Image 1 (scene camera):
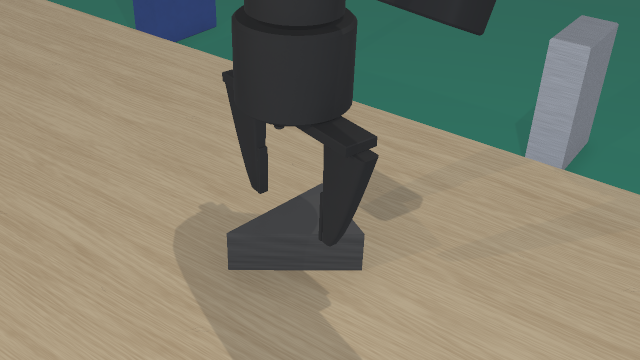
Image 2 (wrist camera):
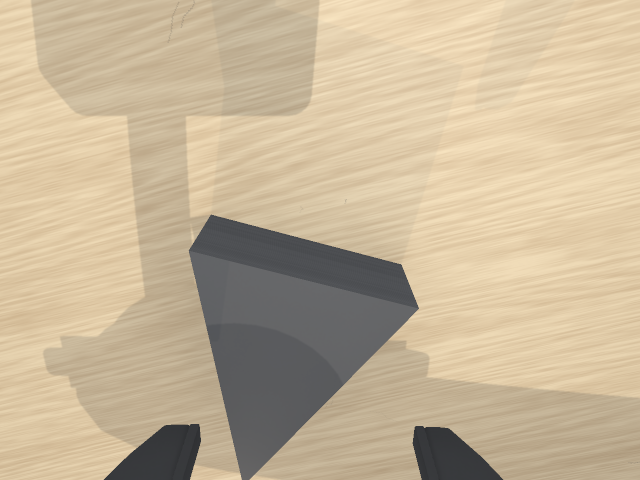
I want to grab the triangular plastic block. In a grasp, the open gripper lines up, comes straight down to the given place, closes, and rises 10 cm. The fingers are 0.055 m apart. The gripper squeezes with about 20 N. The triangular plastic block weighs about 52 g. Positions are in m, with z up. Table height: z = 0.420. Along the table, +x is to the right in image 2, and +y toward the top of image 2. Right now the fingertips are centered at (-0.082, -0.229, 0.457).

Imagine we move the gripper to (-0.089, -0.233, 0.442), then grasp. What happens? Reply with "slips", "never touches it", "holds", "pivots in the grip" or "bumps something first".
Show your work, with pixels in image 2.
Open fingertips: (187, 402) and (375, 404)
Their height above the table: 0.022 m
Way in: clear.
The fingers overlap it by 0.005 m from their tips.
Width at the pads: 0.025 m
Once gripped, the pads press on it about 20° from head-on.
Weight: about 52 g
Center of mass: (285, 330), 0.020 m horizontally from the middle of where it's gripped
The pads can hold that.
Answer: holds

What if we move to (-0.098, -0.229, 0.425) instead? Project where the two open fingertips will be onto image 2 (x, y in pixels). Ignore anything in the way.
(173, 355) and (344, 357)

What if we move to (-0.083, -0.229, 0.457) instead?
(194, 431) and (406, 433)
